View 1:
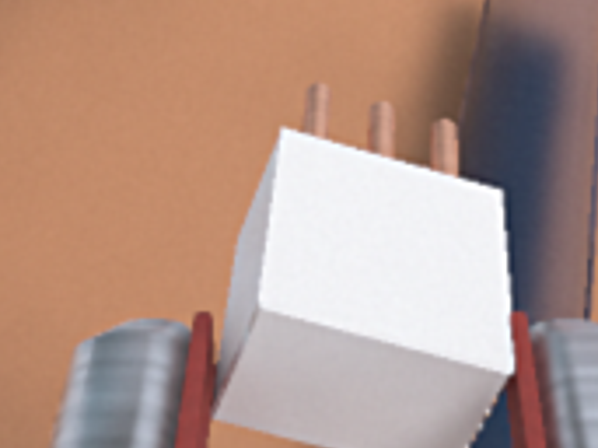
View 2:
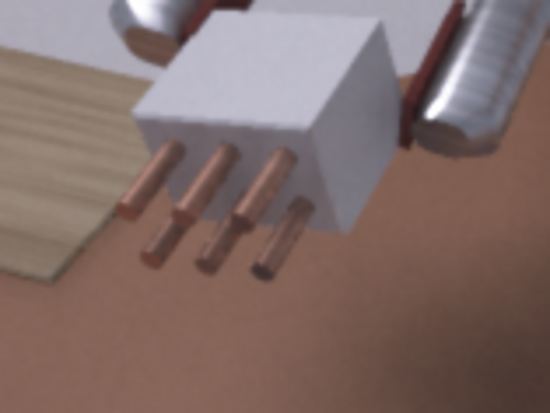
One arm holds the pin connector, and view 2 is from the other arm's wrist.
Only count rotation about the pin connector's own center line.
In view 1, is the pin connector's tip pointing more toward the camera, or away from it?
Away

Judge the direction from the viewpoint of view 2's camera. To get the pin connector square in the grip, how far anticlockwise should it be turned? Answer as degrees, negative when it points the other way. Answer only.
-18.7

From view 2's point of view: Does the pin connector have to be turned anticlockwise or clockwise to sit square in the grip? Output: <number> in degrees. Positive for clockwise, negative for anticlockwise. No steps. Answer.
+18.7
